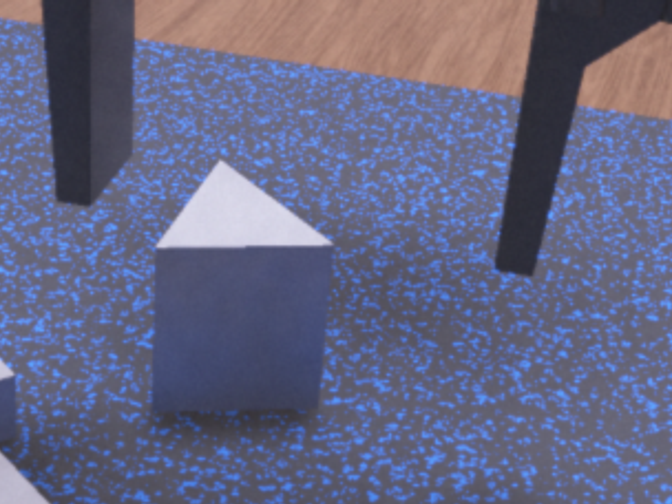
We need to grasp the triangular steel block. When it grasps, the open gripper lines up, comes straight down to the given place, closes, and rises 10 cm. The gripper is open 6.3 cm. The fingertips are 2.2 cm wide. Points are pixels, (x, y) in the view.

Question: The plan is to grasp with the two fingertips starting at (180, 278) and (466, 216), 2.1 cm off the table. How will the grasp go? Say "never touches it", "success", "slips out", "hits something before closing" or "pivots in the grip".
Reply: hits something before closing
